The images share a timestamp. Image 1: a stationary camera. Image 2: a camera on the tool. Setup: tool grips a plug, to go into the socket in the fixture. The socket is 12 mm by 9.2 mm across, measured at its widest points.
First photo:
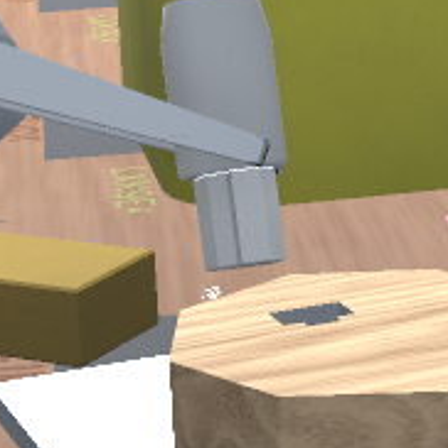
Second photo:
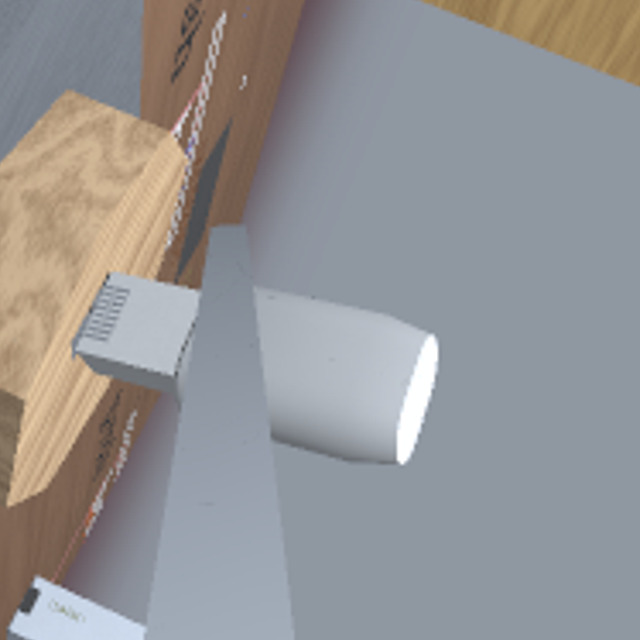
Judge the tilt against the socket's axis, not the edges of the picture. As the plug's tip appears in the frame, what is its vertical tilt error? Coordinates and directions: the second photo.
Tip tilted down
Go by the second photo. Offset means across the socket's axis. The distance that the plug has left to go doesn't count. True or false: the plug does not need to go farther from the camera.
False
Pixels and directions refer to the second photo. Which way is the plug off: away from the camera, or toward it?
toward
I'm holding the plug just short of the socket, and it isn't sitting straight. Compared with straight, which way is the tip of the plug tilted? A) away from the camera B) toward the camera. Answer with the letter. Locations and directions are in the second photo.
A
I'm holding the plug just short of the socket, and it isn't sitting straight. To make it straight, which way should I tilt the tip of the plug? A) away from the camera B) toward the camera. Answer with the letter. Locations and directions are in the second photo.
B
